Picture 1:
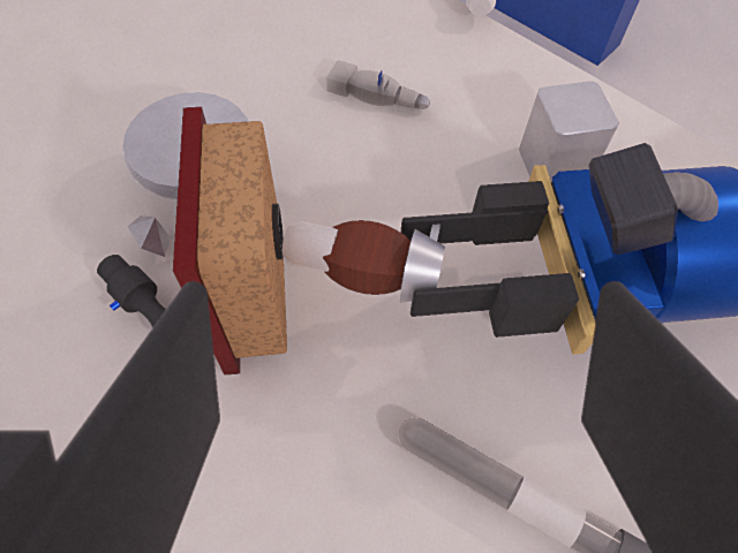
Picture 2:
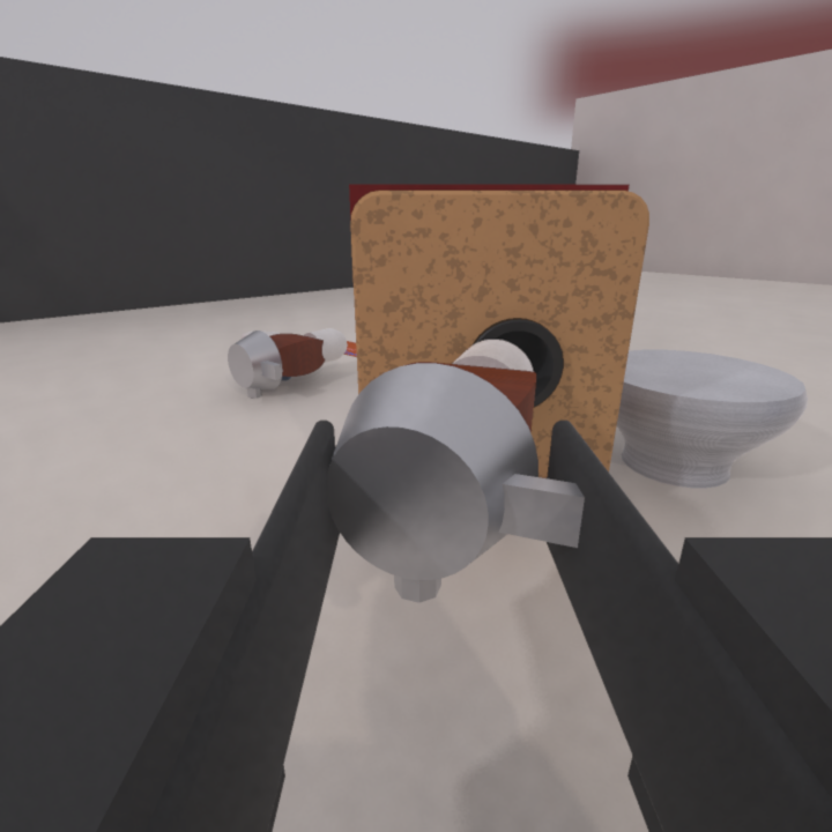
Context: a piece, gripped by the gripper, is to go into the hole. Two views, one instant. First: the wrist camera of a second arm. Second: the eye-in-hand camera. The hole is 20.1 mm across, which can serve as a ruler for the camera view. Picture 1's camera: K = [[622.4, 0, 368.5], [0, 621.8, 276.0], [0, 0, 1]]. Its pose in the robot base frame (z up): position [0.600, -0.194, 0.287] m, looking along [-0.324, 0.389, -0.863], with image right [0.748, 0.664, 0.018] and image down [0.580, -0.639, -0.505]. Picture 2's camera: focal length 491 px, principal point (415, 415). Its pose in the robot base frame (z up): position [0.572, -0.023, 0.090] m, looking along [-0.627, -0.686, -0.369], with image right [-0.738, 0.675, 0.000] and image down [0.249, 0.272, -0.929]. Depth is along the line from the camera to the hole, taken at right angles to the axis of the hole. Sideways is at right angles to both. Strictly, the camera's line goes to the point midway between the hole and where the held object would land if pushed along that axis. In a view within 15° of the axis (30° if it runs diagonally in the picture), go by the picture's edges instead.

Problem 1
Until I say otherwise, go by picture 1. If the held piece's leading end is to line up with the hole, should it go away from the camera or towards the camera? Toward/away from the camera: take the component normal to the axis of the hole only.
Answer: away
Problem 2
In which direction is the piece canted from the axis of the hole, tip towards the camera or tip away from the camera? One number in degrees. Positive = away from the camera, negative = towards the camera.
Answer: 11.7
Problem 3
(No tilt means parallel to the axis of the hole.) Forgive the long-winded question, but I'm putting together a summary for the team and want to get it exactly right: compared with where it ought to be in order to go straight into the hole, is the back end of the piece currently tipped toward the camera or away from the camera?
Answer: Toward
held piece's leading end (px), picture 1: (287, 240)
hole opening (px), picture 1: (281, 231)
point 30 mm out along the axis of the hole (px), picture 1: (347, 226)
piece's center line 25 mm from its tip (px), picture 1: (341, 252)
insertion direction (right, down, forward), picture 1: [-0.99, 0.08, -0.07]
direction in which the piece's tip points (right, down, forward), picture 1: [-0.97, -0.21, 0.11]
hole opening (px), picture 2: (515, 368)
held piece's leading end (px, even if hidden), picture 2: (497, 372)
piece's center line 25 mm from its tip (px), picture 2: (476, 403)
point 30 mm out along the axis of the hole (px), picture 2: (542, 408)
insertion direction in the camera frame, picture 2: [0.00, -0.37, 0.93]
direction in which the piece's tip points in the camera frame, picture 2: [0.33, -0.34, 0.88]
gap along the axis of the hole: 2.6 mm
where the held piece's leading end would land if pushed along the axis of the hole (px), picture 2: (496, 370)
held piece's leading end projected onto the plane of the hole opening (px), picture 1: (281, 241)
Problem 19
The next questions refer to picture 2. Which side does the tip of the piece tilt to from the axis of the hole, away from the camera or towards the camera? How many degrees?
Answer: 11.3° away
